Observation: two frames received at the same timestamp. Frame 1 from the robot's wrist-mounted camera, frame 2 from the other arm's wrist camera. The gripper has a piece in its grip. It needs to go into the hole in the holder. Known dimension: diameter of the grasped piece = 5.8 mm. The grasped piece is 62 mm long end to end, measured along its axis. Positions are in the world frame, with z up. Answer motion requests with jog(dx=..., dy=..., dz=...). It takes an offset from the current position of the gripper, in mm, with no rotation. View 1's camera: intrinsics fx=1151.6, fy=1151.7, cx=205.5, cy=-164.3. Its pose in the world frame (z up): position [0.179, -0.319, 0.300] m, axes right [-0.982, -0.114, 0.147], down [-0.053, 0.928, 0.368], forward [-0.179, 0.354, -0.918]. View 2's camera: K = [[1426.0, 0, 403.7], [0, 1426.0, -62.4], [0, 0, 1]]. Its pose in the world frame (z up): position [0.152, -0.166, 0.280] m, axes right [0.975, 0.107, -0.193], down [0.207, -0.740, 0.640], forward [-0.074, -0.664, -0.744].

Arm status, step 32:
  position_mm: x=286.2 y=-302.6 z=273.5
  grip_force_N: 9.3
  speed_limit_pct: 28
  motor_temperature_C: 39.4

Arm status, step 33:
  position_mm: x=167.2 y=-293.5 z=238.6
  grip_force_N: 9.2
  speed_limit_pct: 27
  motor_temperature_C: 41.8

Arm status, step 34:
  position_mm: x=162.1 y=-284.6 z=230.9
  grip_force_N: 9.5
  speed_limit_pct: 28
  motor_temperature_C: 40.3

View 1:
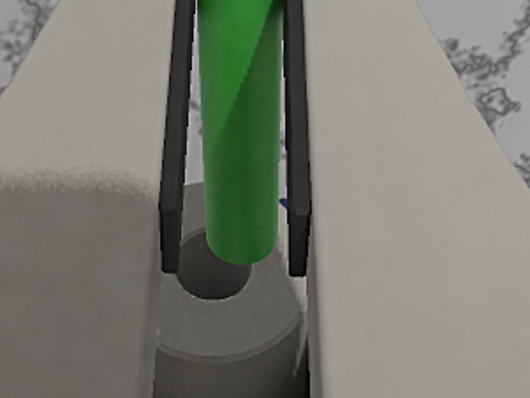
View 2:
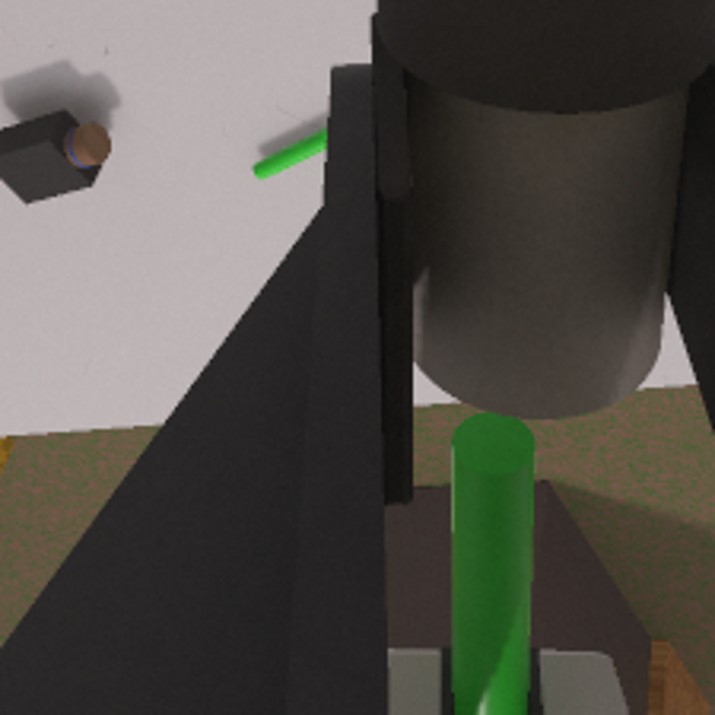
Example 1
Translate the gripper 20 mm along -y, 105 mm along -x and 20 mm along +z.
jog(dx=-105.0, dy=-20.0, dz=20.0)
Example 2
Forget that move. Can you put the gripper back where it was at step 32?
jog(dx=124.1, dy=-18.0, dz=42.6)
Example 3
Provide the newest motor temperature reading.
40.3 C
